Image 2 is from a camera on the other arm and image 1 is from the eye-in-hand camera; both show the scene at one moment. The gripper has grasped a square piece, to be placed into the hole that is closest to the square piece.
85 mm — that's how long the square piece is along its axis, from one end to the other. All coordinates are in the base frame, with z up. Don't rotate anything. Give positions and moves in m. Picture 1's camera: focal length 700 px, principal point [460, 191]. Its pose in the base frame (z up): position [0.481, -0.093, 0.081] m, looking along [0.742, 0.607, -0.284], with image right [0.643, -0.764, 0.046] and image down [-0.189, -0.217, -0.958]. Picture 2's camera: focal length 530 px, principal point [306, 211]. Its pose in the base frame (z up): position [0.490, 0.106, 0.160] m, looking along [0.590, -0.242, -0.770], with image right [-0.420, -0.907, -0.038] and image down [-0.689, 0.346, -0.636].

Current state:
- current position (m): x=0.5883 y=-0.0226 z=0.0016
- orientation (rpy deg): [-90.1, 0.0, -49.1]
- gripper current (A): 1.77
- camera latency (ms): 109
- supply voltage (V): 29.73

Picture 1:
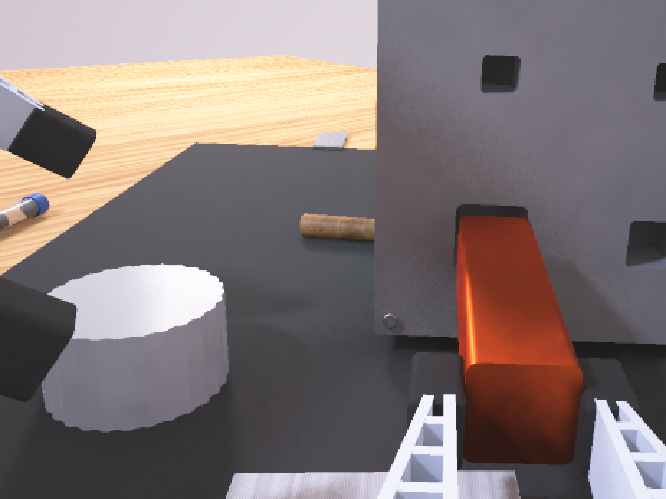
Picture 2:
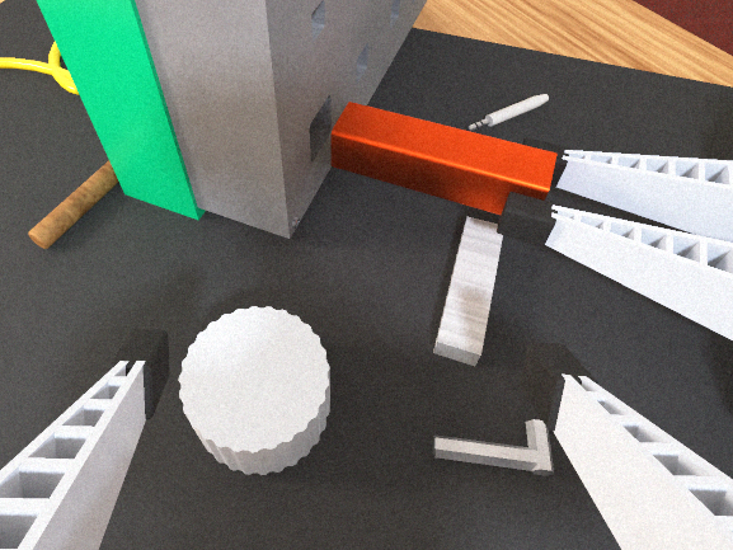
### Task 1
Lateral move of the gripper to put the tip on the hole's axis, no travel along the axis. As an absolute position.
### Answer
x=0.5881 y=-0.0224 z=0.0018
